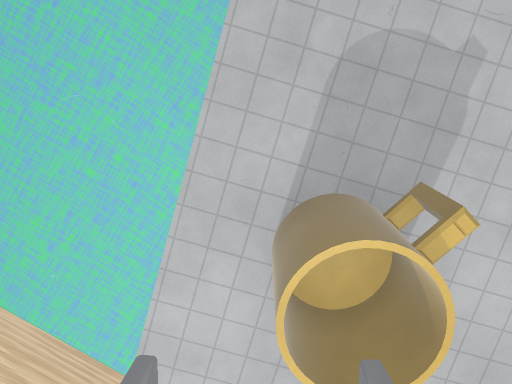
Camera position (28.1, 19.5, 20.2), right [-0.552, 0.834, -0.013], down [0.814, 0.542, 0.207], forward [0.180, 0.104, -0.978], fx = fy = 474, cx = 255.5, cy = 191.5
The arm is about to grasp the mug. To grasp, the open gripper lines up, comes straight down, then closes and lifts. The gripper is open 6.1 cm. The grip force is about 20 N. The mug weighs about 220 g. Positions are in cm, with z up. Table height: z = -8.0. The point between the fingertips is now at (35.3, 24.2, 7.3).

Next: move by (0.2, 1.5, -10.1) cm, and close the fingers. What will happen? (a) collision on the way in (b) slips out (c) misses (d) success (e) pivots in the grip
d
